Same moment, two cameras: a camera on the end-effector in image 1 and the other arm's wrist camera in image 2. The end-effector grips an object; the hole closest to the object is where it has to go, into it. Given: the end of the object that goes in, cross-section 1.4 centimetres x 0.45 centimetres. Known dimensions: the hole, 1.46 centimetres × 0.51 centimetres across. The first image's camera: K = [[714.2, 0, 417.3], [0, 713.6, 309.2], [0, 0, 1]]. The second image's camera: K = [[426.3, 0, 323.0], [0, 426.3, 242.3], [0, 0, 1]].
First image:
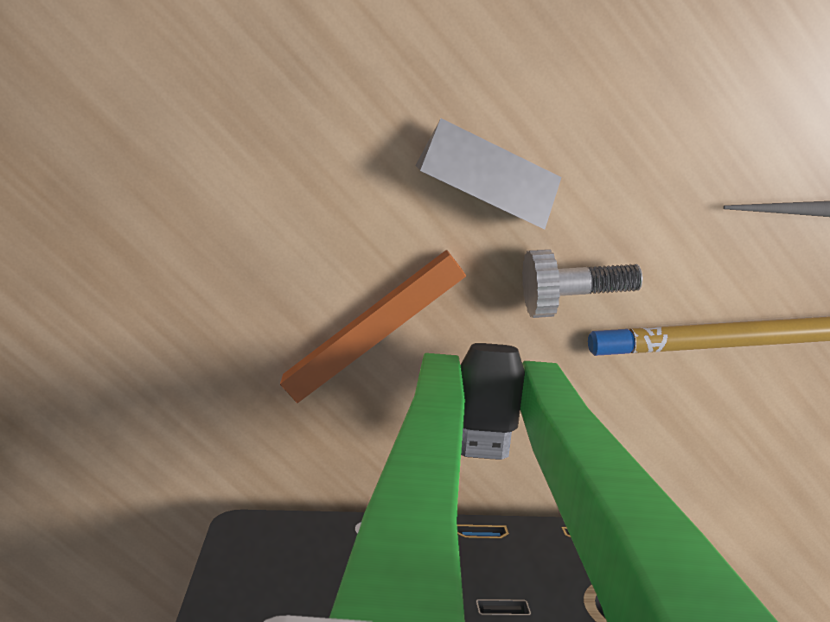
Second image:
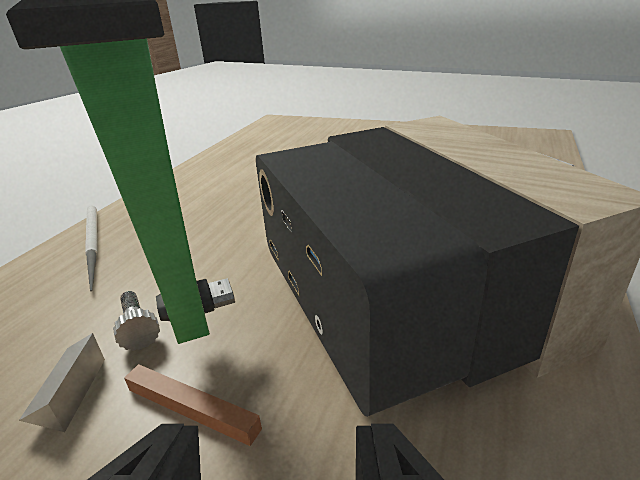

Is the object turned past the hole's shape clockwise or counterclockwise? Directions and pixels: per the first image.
clockwise

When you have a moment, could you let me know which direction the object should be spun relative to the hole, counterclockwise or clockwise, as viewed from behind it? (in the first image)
Counterclockwise

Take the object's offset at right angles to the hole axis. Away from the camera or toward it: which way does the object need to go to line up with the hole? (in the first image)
away

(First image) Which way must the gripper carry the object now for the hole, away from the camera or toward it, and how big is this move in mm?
Away from the camera, 9 mm.

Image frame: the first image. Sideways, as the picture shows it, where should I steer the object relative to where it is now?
Further right

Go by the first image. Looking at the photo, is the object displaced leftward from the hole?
Yes

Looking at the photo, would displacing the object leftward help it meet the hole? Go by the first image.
No
